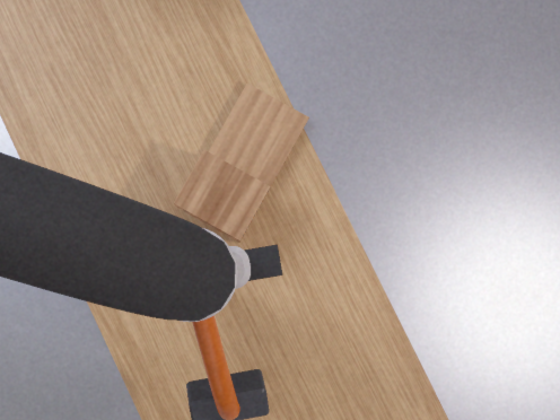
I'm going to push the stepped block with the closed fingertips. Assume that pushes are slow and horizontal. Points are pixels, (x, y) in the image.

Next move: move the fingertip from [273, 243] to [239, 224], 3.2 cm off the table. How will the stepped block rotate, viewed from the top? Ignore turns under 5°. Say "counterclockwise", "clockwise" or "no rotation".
clockwise
